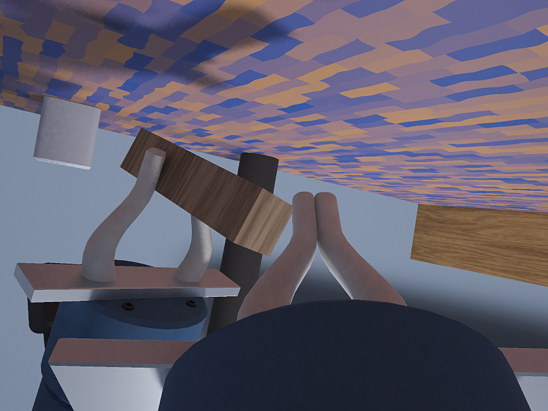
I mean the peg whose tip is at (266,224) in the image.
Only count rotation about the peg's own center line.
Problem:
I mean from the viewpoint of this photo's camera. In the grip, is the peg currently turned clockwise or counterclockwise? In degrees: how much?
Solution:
clockwise, 11.8 degrees
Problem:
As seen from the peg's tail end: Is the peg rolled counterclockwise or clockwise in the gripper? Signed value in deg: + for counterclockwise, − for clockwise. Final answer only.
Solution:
11.8
